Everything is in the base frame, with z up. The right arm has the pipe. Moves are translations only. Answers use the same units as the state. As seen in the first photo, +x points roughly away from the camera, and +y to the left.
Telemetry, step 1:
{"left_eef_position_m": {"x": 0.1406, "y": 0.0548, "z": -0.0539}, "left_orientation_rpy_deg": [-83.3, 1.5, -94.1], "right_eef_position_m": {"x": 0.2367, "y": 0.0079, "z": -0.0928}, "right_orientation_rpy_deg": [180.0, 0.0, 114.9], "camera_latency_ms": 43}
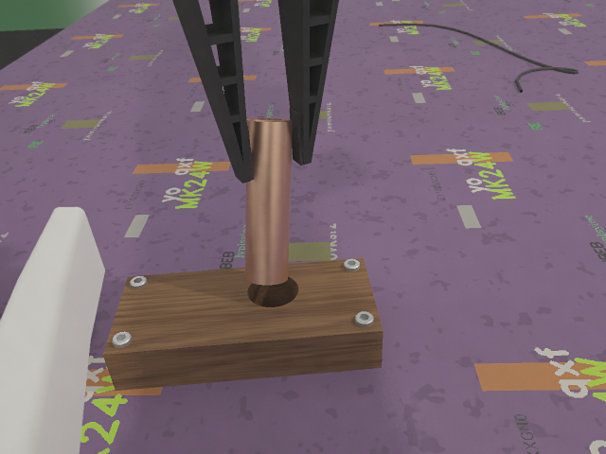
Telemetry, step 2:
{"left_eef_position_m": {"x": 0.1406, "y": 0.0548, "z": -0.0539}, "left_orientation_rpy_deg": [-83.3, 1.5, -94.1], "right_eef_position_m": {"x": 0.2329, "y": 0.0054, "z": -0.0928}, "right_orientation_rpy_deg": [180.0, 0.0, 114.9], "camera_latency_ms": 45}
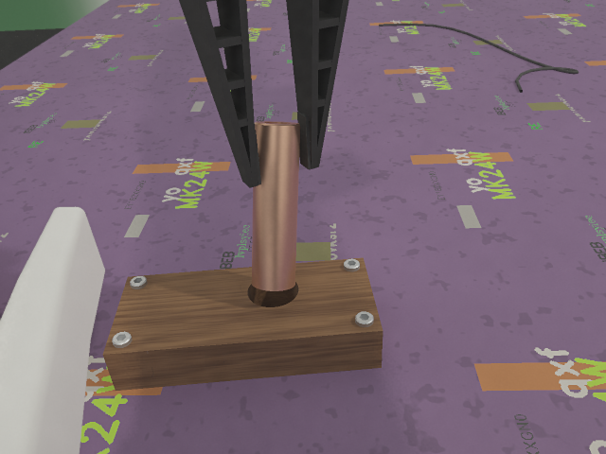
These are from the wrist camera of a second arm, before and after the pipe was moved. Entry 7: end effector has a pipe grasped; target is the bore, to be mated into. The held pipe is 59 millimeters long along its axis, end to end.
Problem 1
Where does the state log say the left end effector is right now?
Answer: {"x": 0.1406, "y": 0.0548, "z": -0.0539}
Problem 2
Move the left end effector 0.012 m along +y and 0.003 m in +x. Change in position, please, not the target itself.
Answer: {"x": 0.0030, "y": 0.0120, "z": 0.0000}
